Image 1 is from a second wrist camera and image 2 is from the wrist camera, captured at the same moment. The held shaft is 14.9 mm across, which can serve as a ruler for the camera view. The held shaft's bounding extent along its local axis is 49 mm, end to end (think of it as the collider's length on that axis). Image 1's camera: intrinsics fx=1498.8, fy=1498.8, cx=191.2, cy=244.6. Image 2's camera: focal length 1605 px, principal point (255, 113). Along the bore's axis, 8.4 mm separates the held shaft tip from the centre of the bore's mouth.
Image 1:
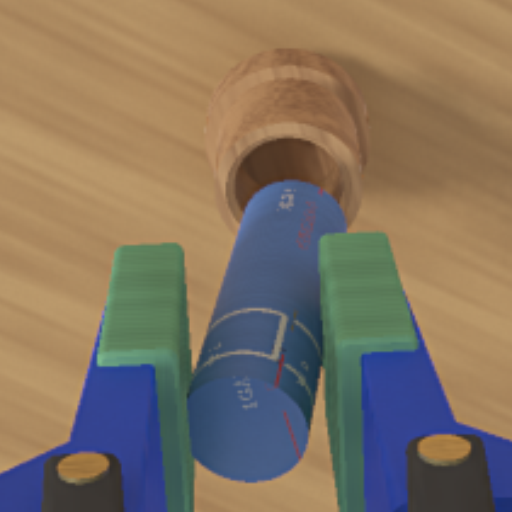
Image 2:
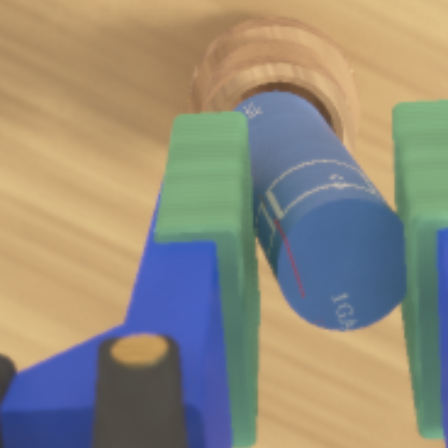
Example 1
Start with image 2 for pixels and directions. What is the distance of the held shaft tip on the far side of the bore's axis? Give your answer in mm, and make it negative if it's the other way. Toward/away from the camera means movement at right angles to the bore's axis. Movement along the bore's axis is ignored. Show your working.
Image 2: leading end at (273, 144), bore at (277, 139)
Image 1: leading end at (294, 227), bore at (288, 190)
Let g be the gap along the axis, d the offset away from image 2's camera, and s the offset to the right in image 2
s ≈ -0.6 mm
In image 2 it looks 0.7 mm out along the axis: 0.27 g + 0.96 d + 0.01 s = 0.7
In image 1 it looks 5.3 mm out along the axis: 0.46 g - 0.89 d + 0.05 s = 5.3
Solving: g = 8.4 mm, d = -1.6 mm
Answer: -1.6
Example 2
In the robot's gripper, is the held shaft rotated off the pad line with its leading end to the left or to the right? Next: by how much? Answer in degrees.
left, 10°
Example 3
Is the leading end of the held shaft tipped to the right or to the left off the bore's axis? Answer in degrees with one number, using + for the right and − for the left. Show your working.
Leading end at (273, 144)
30 mm back along its center line: (314, 212)
If it were straight, that would be at (280, 214)
The difference has a component of 34.1 px to the right
At about 8.58 px/mm, that's 34.1 / 8.58 = 4.0 mm
Its rear end leans asin(4.0 / 30) = 8° that way, so its leading end points to the left
Answer: -8
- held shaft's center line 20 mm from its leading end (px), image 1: (276, 300)
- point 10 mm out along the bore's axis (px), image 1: (289, 223)
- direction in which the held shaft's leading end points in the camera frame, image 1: [0.18, -0.49, 0.86]
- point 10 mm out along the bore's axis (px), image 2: (280, 158)
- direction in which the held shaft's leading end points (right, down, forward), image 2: [-0.15, -0.24, 0.96]
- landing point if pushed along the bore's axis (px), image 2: (272, 128)
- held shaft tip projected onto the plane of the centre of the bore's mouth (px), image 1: (293, 200)
